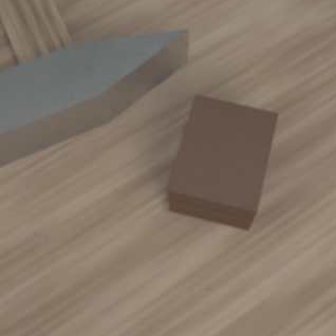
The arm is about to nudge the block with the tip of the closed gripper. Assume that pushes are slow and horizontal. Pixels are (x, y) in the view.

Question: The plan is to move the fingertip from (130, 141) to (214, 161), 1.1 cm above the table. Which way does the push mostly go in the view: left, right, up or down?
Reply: right

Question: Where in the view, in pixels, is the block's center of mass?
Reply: (222, 163)

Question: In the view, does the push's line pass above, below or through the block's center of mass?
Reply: Through it

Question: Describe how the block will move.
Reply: It slides along with almost no turn.
